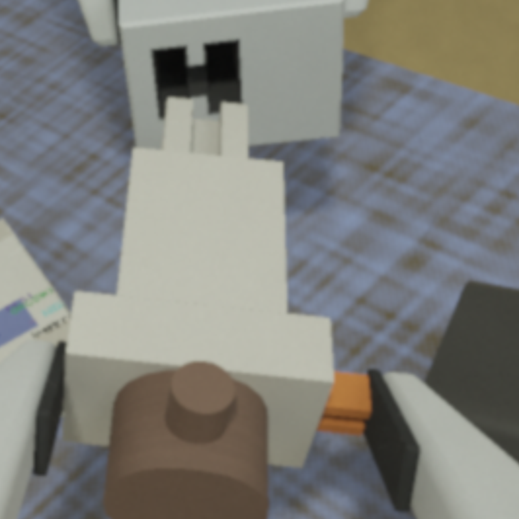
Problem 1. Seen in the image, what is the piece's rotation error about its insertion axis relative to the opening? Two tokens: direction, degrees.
clockwise 11
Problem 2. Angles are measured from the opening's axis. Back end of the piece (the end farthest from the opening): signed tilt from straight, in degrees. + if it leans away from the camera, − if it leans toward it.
2°
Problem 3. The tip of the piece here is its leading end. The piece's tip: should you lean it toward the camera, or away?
away
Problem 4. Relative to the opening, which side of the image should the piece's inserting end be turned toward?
Left
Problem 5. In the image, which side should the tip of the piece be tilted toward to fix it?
Left
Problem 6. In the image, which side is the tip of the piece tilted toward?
Right
